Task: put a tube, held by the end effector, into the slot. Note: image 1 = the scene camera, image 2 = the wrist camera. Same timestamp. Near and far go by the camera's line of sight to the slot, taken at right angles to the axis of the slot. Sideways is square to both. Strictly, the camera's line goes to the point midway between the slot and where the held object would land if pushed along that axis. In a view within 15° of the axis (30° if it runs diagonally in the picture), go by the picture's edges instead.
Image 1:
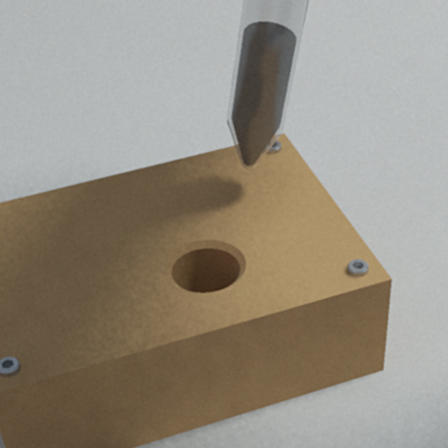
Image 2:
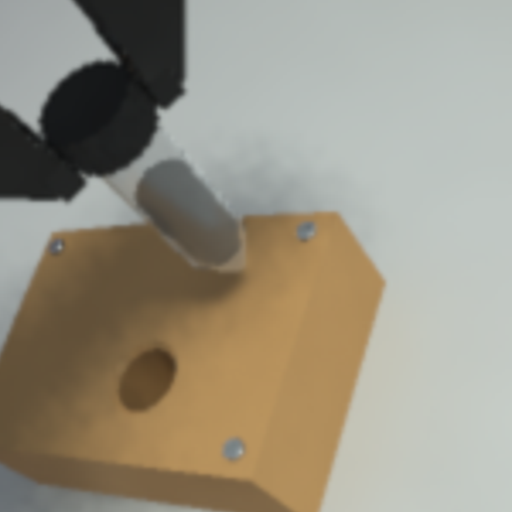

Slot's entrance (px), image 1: x=205, y=265
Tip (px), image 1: x=248, y=164
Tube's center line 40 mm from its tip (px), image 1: x=274, y=9
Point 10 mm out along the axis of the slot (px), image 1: x=201, y=229
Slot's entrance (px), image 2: x=142, y=377
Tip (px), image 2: x=238, y=264
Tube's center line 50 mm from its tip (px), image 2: x=117, y=138
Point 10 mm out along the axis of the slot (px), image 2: x=115, y=356
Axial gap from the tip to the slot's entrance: 5.5 mm
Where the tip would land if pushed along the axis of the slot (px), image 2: x=250, y=278
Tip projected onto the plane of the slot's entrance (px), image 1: x=249, y=183

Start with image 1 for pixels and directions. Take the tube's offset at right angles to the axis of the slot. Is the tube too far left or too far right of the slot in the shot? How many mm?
Right, 11.5 mm

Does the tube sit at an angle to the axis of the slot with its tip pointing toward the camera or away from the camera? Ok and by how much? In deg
Away, 4 deg

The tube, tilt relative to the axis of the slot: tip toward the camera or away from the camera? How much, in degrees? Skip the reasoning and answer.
Away, 4 deg

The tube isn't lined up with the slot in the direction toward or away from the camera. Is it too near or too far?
Too far

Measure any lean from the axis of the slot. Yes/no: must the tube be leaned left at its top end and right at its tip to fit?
yes

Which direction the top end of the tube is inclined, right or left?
It is inclined to the right.

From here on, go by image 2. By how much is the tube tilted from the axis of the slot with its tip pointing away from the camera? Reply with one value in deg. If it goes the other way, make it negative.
11

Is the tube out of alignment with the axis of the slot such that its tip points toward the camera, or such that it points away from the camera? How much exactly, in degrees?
Away, 11 deg

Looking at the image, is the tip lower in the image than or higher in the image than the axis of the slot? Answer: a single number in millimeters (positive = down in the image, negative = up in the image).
-31.2

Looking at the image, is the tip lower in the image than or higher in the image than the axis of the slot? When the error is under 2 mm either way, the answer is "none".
Higher
